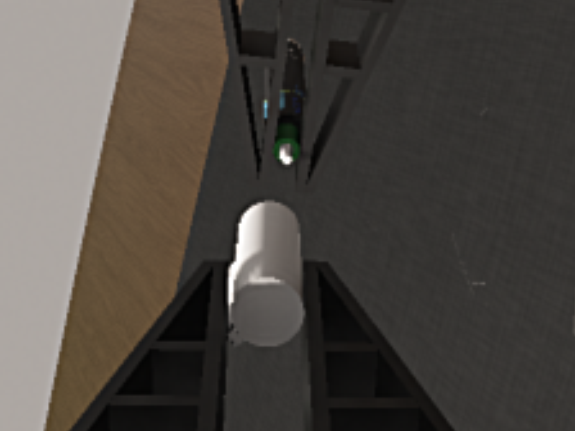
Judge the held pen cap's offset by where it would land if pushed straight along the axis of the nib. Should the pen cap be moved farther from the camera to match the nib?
No
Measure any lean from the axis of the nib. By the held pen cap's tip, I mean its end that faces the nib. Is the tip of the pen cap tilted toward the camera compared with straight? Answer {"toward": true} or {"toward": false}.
{"toward": false}
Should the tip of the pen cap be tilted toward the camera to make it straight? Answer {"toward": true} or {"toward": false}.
{"toward": true}
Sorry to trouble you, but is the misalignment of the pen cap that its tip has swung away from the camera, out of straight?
Yes
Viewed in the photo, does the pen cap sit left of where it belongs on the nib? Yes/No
Yes
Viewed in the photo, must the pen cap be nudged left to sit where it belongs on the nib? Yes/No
No
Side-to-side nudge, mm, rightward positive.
3.5 mm
